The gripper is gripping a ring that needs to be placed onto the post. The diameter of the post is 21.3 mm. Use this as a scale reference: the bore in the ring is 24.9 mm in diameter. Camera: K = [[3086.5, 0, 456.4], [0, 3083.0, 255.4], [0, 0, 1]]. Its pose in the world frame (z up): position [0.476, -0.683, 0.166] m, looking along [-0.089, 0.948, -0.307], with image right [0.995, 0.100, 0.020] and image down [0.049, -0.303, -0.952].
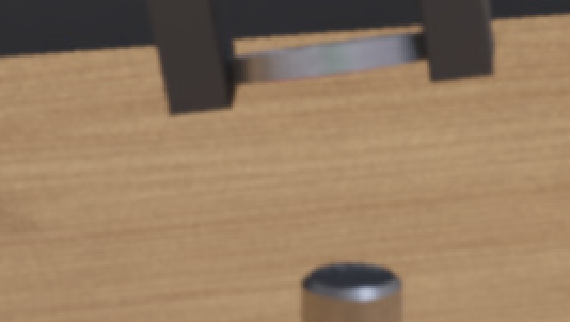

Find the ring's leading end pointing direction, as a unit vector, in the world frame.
[0.17, -0.20, -0.97]

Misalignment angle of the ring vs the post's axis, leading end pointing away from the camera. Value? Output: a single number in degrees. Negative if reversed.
-13

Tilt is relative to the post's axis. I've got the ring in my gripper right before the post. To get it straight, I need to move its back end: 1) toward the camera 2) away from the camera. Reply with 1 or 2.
1

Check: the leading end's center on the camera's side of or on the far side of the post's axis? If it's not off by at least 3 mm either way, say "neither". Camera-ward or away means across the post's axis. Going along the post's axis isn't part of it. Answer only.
neither

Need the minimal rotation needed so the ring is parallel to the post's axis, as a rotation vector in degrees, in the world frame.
[11, 10, 0]

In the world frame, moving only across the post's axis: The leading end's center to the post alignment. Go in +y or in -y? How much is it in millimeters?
+y, 2 mm

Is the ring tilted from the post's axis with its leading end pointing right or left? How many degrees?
right, 8 deg

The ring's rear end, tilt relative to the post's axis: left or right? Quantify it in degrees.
left, 8 deg

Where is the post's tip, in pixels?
[352, 275]

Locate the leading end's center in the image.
[332, 72]

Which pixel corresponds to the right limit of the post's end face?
[395, 275]

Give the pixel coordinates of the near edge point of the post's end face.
[352, 289]

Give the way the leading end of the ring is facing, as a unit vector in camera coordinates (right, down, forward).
[0.13, 0.99, 0.09]

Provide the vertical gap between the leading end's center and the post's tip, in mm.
44 mm

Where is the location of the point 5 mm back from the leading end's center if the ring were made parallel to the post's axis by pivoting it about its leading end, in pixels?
[332, 48]

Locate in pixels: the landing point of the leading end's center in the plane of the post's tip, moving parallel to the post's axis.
[330, 277]
